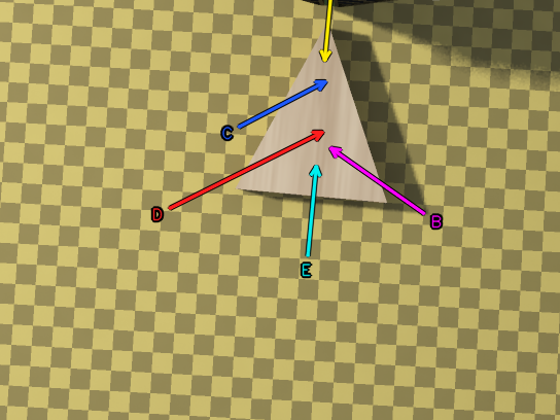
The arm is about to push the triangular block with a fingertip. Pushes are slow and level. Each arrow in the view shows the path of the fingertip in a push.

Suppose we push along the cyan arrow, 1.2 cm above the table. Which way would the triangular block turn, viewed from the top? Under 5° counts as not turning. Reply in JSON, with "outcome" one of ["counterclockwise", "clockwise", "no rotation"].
{"outcome": "no rotation"}
